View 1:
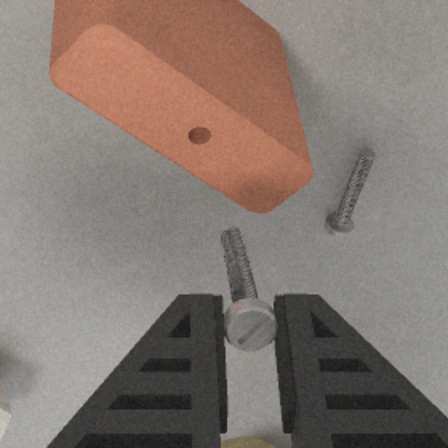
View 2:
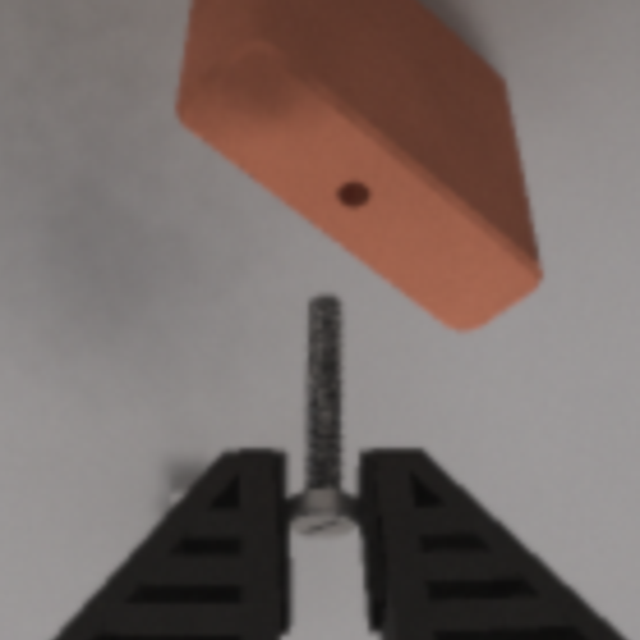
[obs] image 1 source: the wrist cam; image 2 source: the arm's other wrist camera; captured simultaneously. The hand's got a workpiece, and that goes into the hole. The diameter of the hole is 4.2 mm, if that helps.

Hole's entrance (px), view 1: (199, 135)
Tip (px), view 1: (232, 236)
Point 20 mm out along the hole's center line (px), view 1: (208, 212)
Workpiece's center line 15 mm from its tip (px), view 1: (242, 284)
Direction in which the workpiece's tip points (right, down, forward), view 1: [-0.05, -0.38, 0.93]
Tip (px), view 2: (325, 302)
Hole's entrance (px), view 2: (353, 194)
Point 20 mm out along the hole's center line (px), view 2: (357, 302)
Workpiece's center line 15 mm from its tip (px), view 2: (324, 422)
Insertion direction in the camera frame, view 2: [0.06, -0.62, 0.78]
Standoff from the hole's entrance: 23.0 mm
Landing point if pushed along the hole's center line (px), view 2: (324, 177)
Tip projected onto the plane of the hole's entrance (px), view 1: (219, 145)
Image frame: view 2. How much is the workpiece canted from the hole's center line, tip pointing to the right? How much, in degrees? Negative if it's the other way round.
1
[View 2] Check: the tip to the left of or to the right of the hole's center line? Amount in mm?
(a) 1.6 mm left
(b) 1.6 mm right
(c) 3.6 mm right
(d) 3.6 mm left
d
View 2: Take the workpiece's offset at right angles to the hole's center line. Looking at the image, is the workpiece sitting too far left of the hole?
Yes
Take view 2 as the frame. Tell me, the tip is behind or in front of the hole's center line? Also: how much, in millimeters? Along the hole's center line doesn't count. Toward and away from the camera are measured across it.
2.9 mm in front
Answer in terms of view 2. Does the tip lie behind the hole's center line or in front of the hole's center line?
In front
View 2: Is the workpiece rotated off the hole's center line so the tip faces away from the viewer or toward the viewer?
Toward
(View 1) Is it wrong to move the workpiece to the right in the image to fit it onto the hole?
Yes
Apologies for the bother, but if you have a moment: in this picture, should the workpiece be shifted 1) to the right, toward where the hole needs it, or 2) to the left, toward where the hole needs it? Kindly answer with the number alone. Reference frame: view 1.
2
